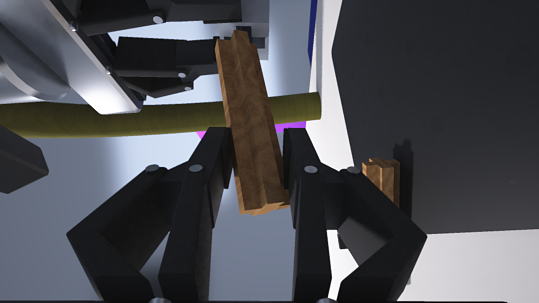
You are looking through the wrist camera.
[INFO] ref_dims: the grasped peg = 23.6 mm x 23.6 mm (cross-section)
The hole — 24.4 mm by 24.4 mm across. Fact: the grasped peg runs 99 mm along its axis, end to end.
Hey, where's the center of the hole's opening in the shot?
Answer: (244, 42)

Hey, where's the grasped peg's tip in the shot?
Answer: (235, 46)

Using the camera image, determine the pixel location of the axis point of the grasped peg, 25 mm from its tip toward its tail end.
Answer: (242, 79)

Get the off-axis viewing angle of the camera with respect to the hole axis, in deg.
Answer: 44

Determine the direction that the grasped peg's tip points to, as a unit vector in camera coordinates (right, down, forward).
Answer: [-0.19, -0.91, 0.37]

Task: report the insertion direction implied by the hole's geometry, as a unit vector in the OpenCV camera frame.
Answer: [0.00, -0.92, 0.39]

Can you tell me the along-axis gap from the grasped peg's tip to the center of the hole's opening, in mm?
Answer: 2.9

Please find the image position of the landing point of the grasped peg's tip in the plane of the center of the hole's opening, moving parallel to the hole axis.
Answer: (235, 42)

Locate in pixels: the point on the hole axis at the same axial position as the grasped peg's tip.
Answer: (244, 46)

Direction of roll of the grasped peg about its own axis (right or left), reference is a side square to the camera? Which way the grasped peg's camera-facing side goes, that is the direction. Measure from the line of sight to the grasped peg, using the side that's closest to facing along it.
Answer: Right

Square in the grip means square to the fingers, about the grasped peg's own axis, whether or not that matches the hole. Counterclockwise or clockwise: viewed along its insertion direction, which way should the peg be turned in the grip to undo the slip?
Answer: It should be turned counterclockwise in the grip.

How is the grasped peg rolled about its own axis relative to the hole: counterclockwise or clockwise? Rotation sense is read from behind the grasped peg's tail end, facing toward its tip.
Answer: Clockwise

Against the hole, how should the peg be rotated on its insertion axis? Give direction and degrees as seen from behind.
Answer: Anticlockwise 19°

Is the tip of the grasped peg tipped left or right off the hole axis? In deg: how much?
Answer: 11° left

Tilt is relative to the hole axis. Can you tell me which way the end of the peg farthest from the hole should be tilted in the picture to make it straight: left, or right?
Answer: Left
